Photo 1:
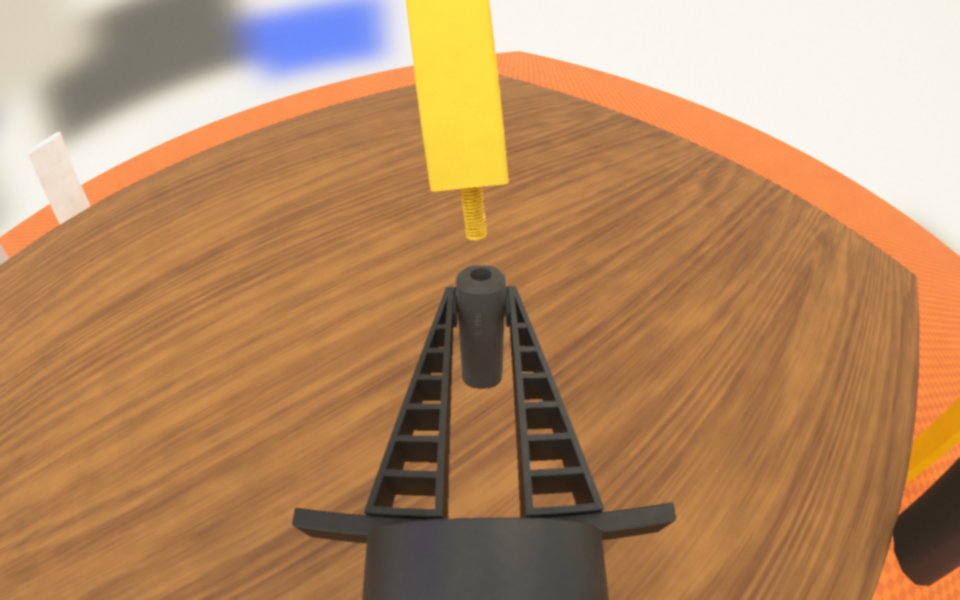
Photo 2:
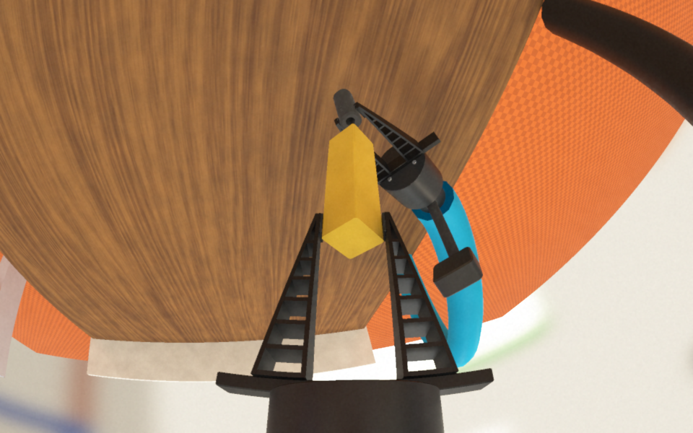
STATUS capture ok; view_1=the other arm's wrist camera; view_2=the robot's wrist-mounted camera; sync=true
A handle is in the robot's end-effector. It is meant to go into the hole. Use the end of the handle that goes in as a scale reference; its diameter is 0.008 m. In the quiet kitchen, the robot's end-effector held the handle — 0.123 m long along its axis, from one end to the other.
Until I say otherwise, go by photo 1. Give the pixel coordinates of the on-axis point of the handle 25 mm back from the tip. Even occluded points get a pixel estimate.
[469, 171]

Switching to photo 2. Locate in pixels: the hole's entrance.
[350, 121]

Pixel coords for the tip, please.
[350, 129]

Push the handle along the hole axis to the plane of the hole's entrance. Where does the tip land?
[348, 121]

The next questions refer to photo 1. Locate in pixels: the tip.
[476, 236]

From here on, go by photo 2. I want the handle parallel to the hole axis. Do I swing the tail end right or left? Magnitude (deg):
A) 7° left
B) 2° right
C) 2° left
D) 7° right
D

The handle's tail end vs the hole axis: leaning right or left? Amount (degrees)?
7° left

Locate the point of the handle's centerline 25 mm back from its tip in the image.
[351, 144]

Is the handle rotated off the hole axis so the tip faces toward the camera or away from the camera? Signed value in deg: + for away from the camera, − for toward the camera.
4

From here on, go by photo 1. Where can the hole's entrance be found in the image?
[480, 274]

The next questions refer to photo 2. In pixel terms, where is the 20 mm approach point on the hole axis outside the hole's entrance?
[354, 132]

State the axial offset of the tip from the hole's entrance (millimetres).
16.1

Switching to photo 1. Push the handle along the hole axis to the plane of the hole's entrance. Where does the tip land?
[477, 271]

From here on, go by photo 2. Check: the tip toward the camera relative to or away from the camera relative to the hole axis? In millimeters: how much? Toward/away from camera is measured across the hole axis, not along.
1.1 mm toward

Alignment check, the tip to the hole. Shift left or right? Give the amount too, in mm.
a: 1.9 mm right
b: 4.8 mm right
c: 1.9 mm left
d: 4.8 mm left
a

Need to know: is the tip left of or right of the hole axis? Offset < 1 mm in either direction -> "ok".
left

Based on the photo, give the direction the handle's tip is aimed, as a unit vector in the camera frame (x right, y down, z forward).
[0.00, -0.70, 0.71]

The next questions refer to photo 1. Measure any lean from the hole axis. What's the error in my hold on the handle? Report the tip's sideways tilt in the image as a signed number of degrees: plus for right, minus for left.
5°

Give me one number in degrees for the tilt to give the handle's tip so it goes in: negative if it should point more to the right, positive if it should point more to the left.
+5°

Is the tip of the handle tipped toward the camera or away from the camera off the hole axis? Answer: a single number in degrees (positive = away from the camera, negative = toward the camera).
-7

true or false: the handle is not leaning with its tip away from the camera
true
